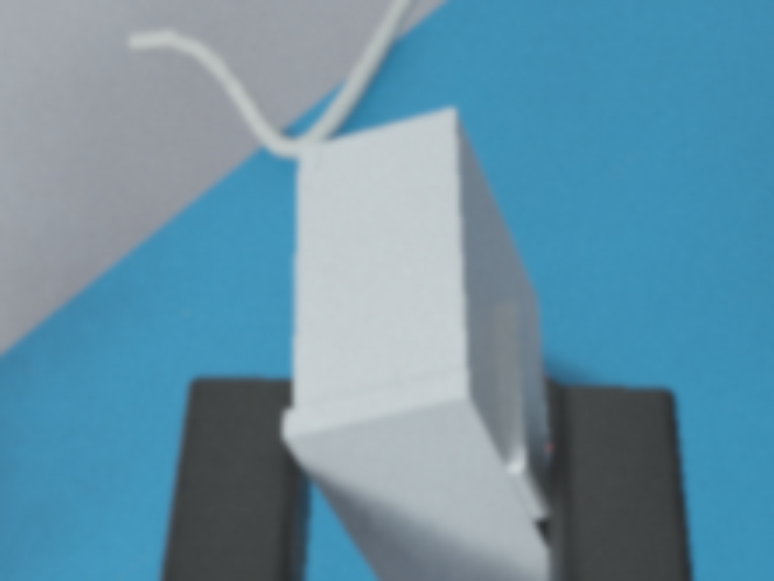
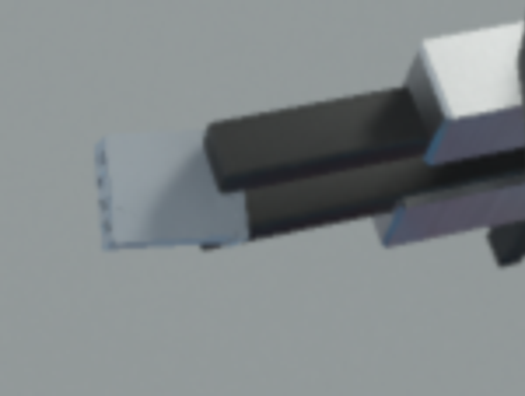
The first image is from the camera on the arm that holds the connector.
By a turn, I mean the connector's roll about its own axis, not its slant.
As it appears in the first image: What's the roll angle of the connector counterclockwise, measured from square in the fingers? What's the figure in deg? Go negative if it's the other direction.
19
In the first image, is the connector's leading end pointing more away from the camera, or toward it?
Away
